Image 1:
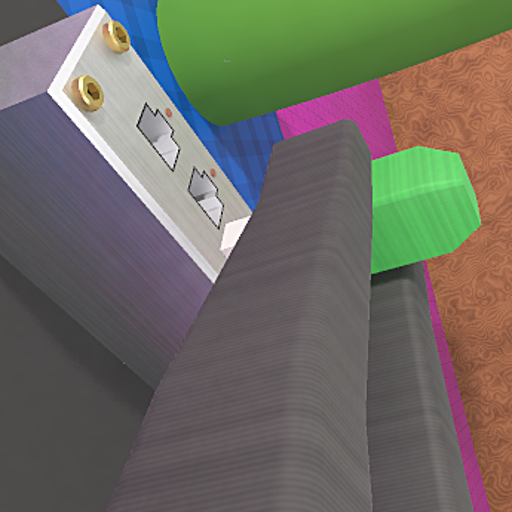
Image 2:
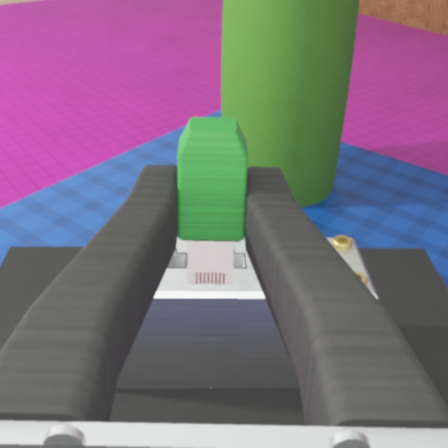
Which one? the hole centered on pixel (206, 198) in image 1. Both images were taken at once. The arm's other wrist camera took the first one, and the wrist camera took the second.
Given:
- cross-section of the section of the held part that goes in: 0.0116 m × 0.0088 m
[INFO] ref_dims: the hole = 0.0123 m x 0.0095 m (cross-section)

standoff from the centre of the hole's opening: 15 mm
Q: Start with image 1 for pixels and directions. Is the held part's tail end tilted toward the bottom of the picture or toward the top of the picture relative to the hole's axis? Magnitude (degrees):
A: 0°
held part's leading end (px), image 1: (237, 257)
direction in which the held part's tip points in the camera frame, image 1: [-0.92, 0.29, 0.26]
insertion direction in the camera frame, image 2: [-0.02, 0.91, 0.41]
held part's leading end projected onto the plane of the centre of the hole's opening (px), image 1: (168, 278)
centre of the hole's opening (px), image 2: (225, 260)
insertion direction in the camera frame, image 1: [-0.92, 0.29, 0.26]
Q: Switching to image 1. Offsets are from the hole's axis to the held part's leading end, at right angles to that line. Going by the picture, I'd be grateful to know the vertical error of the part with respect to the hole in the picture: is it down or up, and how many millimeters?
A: Down, 13 mm
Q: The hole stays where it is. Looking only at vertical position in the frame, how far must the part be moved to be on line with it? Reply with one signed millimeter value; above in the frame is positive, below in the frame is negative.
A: +13 mm
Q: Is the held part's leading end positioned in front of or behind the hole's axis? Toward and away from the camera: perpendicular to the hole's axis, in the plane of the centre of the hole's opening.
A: in front
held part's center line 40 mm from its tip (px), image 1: (447, 195)
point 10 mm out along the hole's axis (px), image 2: (226, 233)
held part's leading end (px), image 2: (210, 276)
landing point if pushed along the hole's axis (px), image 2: (209, 320)
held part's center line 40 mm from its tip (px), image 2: (212, 139)
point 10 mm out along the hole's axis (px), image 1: (246, 185)
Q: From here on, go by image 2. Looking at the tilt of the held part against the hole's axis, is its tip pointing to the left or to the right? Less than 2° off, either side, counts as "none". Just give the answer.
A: none
